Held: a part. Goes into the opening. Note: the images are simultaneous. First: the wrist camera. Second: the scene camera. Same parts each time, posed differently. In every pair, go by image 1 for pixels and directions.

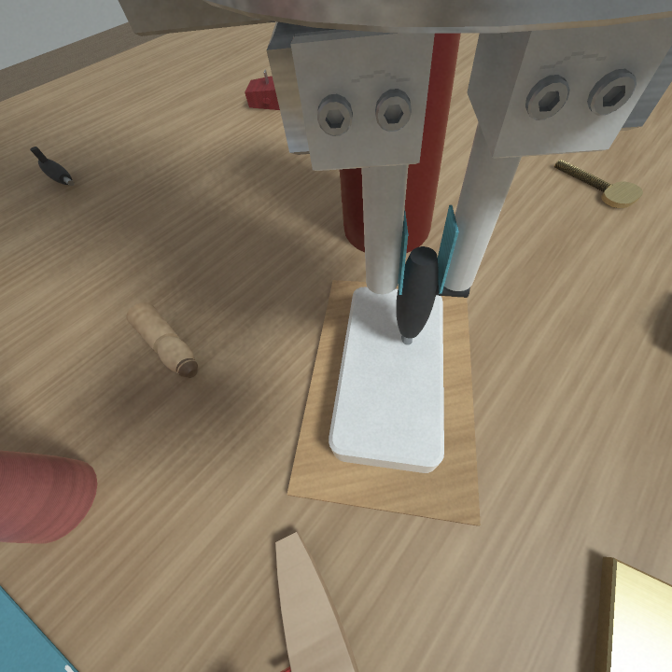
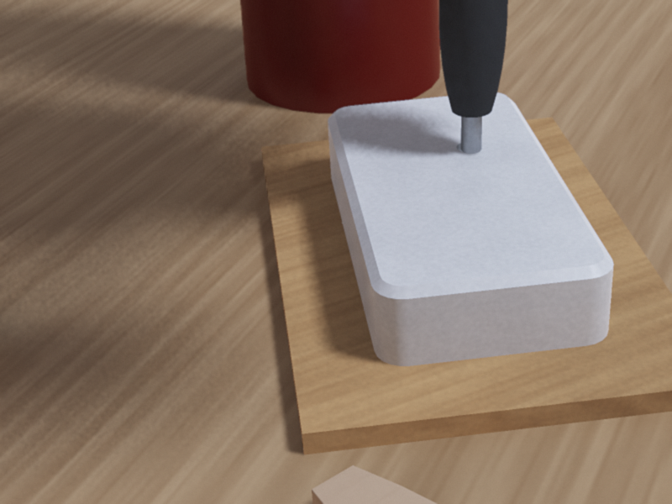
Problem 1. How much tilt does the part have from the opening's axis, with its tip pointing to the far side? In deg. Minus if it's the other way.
-1

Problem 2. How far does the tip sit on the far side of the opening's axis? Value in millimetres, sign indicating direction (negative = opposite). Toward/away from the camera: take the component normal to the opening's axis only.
-1.4

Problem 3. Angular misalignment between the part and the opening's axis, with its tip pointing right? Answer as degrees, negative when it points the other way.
-1

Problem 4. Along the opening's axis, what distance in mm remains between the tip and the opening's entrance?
0.2 mm

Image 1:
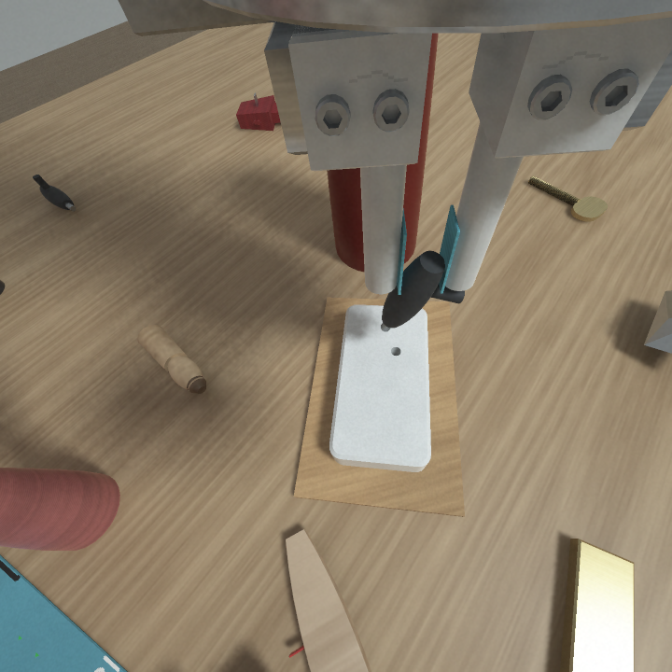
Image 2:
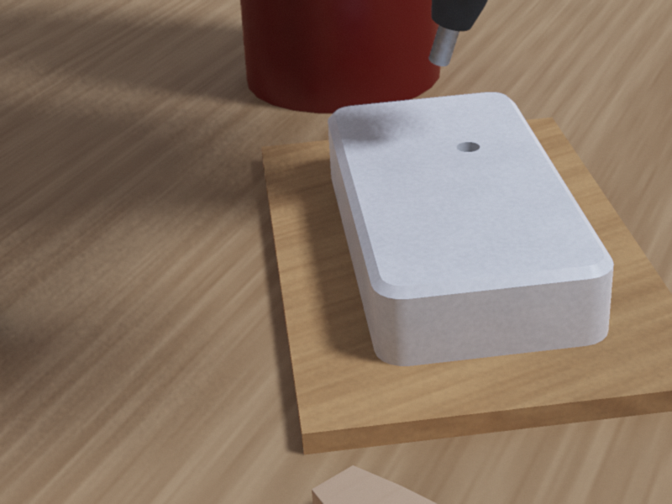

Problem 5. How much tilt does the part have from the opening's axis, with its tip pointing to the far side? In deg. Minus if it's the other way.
7

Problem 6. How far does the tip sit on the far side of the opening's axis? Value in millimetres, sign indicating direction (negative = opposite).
0.9

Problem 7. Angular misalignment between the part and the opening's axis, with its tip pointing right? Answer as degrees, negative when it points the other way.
-16

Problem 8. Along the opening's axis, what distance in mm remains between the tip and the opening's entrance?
15.9 mm
